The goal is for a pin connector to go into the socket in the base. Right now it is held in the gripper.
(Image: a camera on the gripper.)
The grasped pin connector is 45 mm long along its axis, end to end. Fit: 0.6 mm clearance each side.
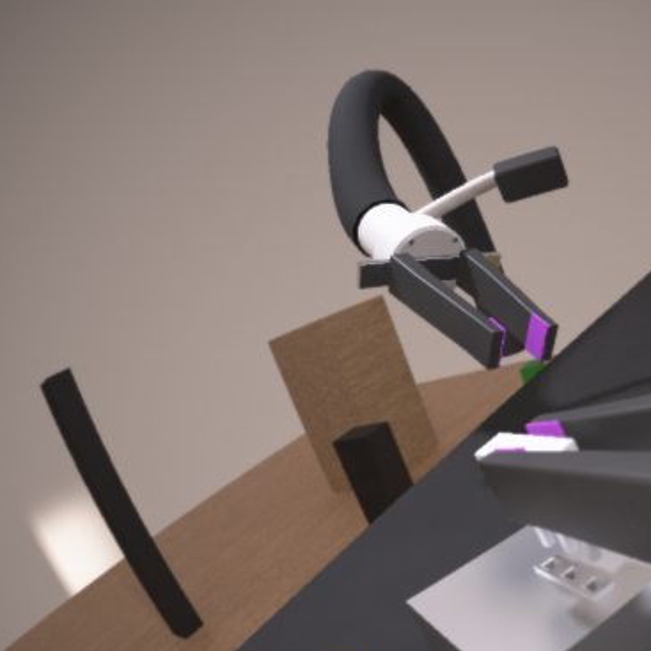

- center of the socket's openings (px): [571, 573]
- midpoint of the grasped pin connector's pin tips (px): [571, 550]
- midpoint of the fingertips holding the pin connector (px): [525, 466]
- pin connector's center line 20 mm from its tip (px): [551, 507]
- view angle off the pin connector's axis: 54°
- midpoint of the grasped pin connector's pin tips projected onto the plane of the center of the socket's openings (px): [575, 563]
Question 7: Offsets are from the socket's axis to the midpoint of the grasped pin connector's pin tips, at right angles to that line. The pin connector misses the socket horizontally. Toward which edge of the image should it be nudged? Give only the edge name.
left
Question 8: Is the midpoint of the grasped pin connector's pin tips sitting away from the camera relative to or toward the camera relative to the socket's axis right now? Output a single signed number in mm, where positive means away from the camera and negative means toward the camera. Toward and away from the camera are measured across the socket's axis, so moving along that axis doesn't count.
6
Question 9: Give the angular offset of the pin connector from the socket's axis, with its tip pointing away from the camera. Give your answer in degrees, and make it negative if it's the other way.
4
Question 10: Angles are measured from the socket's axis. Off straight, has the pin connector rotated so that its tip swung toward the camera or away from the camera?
Away from the camera
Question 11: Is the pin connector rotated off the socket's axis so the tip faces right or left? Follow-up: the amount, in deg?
8° right
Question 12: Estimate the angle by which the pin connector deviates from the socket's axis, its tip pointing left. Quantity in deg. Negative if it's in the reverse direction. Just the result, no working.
-8
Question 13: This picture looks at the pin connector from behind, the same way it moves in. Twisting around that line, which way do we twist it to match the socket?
Clockwise.
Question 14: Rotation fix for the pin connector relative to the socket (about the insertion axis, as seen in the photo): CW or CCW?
CW
